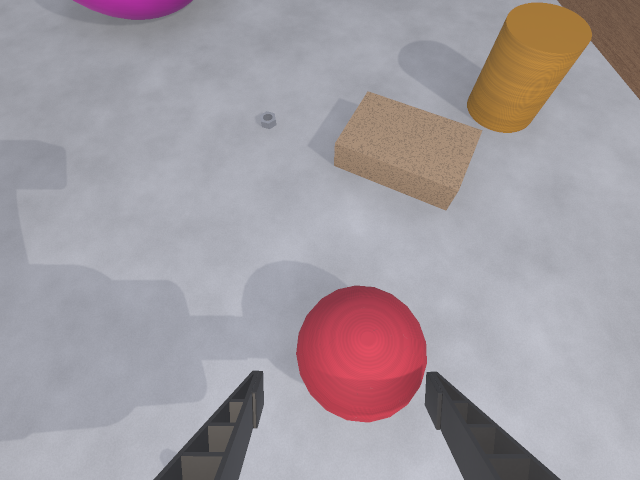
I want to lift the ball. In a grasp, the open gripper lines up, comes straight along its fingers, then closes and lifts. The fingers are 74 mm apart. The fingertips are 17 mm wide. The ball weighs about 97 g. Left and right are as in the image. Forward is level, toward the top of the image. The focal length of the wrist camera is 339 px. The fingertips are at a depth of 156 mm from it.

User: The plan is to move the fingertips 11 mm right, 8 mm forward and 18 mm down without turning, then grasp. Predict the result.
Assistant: It's held firmly, and lifts cleanly.

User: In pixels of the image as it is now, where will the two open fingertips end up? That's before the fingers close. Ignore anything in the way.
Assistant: (291, 372) and (435, 372)

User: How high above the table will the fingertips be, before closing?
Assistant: 34 mm

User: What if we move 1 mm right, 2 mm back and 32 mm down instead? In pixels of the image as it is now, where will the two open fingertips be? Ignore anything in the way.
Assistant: (274, 395) and (411, 395)

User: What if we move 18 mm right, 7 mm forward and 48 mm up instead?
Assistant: (297, 357) and (513, 358)

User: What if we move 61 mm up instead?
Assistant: (232, 377) and (480, 378)
